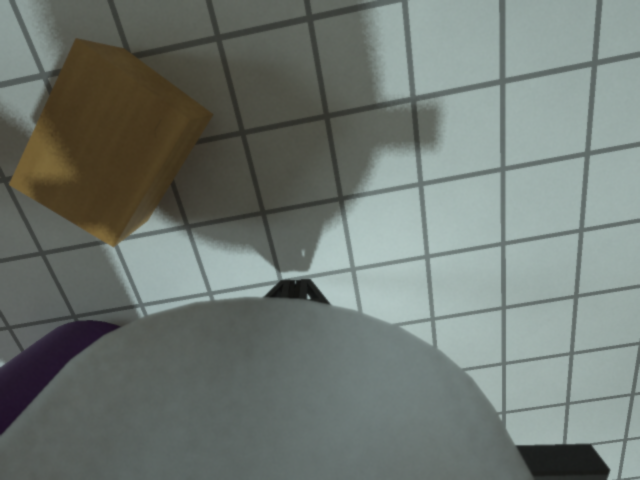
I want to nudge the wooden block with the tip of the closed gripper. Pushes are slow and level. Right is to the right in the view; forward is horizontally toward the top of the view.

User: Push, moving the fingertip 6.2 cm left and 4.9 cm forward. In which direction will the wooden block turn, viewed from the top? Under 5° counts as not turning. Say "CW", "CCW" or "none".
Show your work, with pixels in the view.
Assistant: The push goes from (296, 284) to (97, 149).
In the view, it goes mostly left.
The center of mass is at (118, 147). Projected to the push's height, it's at (127, 144).
The push's line passes below the center of mass.
Pushing left, below the center of mass, turns it clockwise.
Answer: CW
